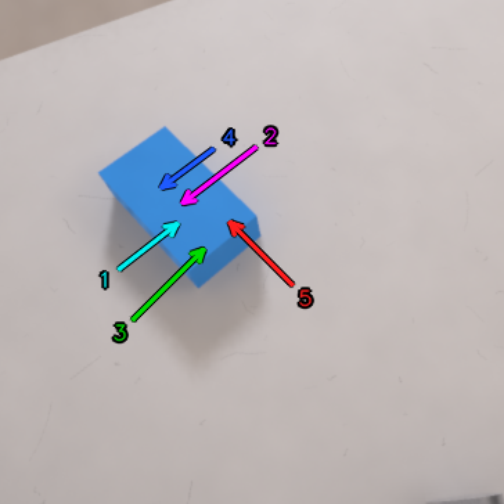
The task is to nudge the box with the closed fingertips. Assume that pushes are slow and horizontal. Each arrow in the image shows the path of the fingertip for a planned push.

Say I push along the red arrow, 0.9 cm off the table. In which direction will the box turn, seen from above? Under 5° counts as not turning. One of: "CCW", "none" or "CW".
CCW
